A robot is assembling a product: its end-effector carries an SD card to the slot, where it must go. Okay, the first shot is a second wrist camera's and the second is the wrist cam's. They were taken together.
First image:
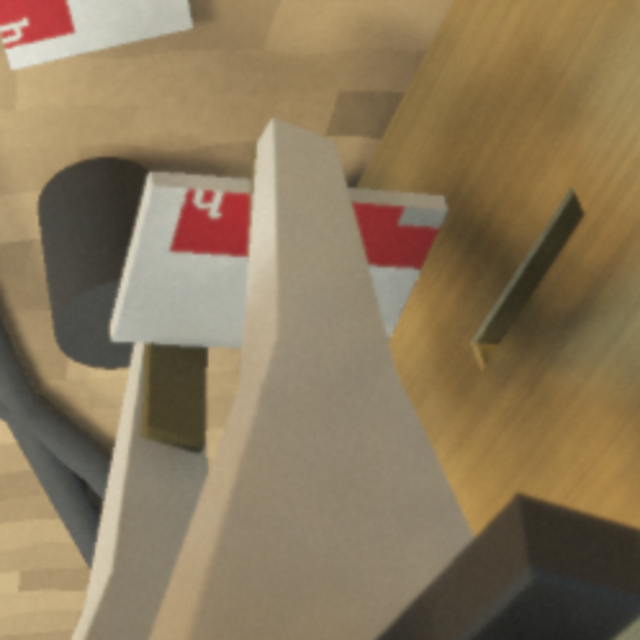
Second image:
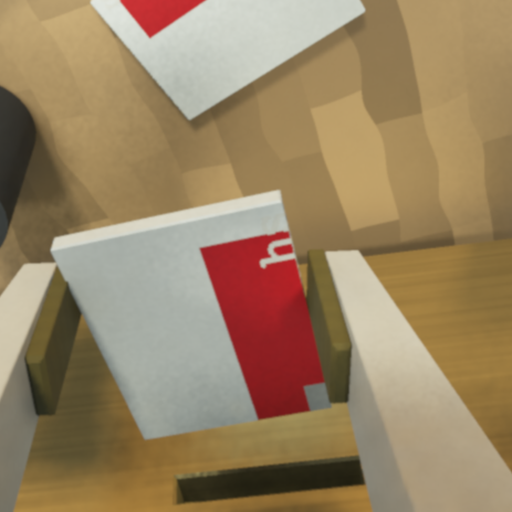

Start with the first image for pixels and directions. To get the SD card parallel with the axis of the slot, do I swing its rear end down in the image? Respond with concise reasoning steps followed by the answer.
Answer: Leading end at (412, 279)
30 mm back along its center line: (147, 261)
If it were straight, that would be at (157, 253)
The difference has a component of 8.8 px down in the image
At about 9.54 px/mm, that's 8.8 / 9.54 = 0.9 mm
Its rear end leans asin(0.9 / 30) = 2° that way, so its leading end points up in the image
Answer: no
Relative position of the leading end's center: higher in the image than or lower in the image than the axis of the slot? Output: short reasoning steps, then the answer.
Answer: Leading end at (412, 279), slot at (525, 281)
Gap along the axis ≈ 13.0 mm
Pushed straight in, it lands at (511, 289)
Its miss has a component of 9.0 px down in the image
Scale that way ≈ 8.75 px/mm
Offset = 9.0 / 8.75 = 1.0 mm
Answer: lower
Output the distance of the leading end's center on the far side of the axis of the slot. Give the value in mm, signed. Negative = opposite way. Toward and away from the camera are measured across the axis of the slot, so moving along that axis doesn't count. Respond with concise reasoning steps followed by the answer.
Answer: The first image: leading end at (412, 279), slot at (525, 281)
The second image: leading end at (236, 418), slot at (268, 479)
Let g be the gap along the axis, d the offset away from the first image's camera, and s the offset downward in the first image
s ≈ 1.0 mm
In the first image it looks 12.5 mm out along the axis: 0.85 g + 0.53 d = 12.5
In the second image it looks -2.5 mm across the axis (right is positive): -0.64 d - 0.77 s = -2.5
Solving: g = 13.0 mm, d = 2.7 mm
Answer: 2.7
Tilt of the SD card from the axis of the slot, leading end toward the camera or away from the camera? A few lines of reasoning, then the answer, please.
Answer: If it were straight, the SD card would be seen about 62° from end-on
It's seen about 69° from end-on
Its rear end leans 69 - 62 = 7° away from the camera, so its leading end points toward the camera
Answer: toward
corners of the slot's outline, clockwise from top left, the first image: (571, 190), (582, 214), (481, 366), (473, 342)
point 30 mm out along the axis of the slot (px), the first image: (283, 256)
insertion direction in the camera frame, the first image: [0.93, 0.09, 0.35]
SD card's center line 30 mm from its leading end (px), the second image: (169, 234)
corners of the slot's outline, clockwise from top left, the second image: (176, 477), (359, 457), (364, 482), (175, 502)
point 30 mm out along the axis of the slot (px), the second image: (242, 333)
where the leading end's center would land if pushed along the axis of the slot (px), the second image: (248, 473)
